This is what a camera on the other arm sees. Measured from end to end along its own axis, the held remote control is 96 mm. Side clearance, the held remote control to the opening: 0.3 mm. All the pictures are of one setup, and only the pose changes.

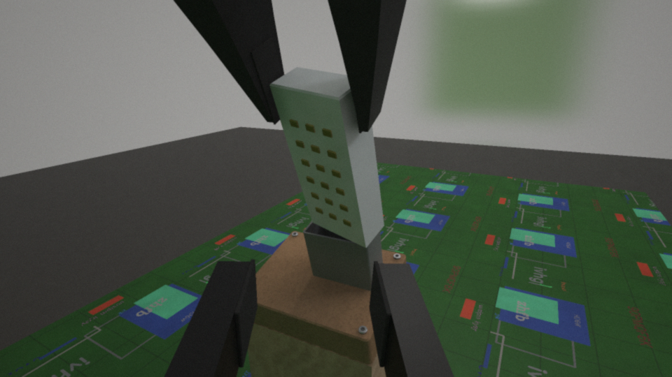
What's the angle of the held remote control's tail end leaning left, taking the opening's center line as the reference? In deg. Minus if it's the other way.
3

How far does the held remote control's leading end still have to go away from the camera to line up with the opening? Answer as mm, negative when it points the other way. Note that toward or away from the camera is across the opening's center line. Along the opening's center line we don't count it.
3

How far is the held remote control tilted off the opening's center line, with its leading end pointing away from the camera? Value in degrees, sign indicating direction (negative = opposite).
10

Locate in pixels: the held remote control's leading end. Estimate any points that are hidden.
[347, 224]

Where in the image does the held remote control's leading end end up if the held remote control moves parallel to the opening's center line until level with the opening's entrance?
[348, 229]

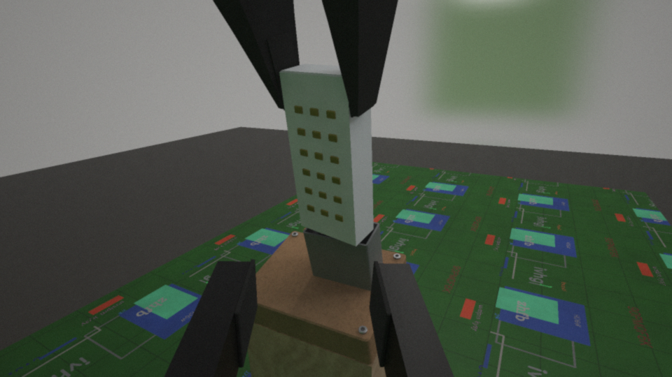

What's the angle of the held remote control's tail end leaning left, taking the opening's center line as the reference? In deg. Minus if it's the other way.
-4

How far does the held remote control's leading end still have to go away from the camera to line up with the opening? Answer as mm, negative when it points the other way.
3

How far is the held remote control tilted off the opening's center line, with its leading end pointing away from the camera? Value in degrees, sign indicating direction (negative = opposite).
-2

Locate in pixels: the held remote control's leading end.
[336, 228]

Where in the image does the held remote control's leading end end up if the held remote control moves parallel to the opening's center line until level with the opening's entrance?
[337, 231]

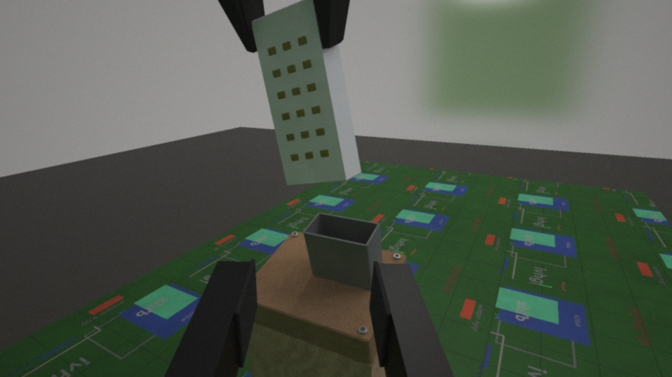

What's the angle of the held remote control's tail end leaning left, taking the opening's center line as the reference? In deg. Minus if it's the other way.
2

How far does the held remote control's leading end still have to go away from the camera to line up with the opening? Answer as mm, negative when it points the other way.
-7

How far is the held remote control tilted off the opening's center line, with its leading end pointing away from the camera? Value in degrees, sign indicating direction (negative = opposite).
-20

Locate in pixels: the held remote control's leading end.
[324, 180]

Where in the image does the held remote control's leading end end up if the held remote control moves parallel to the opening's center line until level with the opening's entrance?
[331, 222]

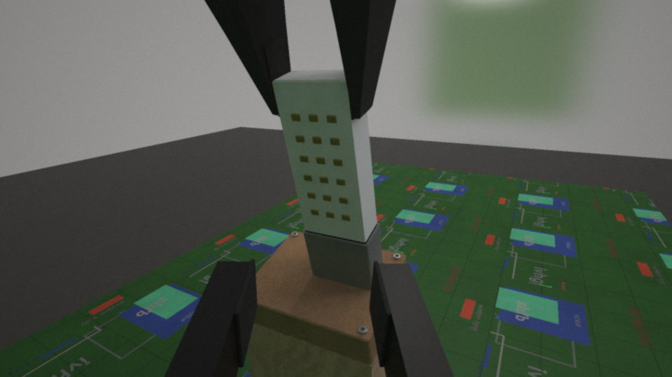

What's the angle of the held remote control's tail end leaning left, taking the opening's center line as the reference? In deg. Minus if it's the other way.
0

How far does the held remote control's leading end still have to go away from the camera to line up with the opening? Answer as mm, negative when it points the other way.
0

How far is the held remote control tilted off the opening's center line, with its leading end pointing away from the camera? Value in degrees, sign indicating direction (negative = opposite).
0

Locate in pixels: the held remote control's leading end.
[340, 227]

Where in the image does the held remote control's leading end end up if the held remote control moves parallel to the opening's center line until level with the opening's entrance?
[341, 227]
